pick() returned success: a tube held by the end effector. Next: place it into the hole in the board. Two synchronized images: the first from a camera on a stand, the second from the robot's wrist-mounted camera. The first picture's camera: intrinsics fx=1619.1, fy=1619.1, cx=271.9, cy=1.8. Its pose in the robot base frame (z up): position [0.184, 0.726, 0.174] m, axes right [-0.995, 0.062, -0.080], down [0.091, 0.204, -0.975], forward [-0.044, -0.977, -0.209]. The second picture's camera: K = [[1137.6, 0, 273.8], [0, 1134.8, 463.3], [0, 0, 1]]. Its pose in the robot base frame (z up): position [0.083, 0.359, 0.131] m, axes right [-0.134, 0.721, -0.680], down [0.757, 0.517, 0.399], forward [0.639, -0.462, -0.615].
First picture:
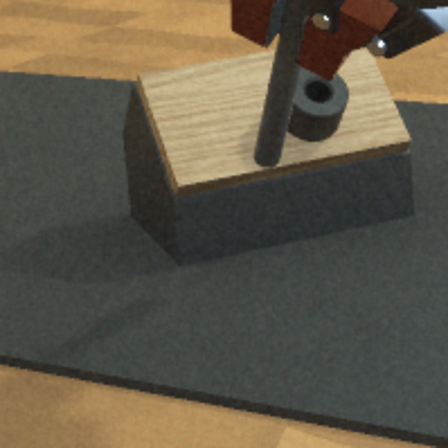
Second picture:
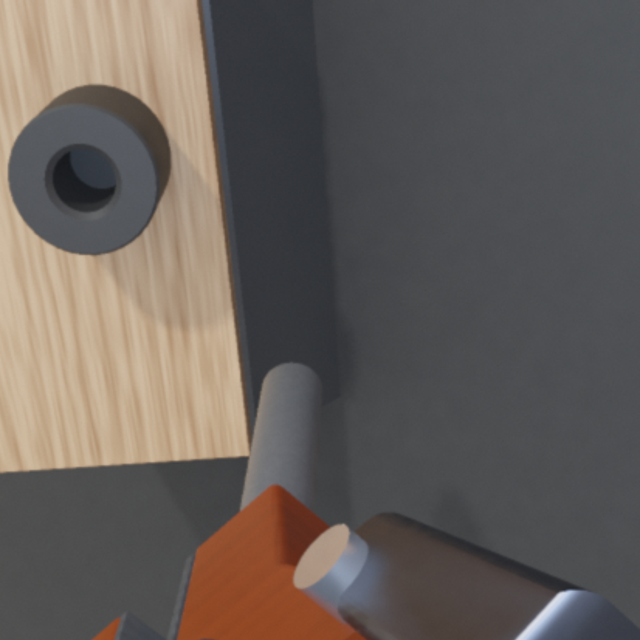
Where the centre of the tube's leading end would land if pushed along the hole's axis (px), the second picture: (293, 364)
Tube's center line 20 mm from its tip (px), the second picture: (282, 469)

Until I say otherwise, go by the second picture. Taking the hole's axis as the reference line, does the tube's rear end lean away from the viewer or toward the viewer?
Away

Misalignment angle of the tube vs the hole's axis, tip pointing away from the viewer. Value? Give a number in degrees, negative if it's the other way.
-3
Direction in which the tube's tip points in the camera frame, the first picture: [-0.13, 0.65, 0.75]
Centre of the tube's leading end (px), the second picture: (292, 390)

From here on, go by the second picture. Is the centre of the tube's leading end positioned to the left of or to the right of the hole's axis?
Right

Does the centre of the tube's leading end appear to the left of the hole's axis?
No

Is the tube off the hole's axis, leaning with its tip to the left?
No
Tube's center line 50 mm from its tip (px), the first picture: (291, 45)
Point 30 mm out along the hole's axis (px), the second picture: (30, 257)
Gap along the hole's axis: 8.4 mm
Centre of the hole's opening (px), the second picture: (83, 182)
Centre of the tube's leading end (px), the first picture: (266, 156)
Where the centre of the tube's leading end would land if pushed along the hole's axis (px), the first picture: (261, 173)
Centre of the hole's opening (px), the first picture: (318, 90)
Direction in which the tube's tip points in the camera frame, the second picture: [0.07, -0.50, 0.86]

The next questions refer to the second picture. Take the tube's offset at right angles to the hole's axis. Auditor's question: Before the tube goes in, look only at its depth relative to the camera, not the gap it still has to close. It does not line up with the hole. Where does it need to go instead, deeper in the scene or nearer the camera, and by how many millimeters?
Nearer the camera, 15.2 mm

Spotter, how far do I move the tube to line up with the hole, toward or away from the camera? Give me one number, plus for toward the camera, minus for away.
+15.2 mm
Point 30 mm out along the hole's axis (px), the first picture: (339, 29)
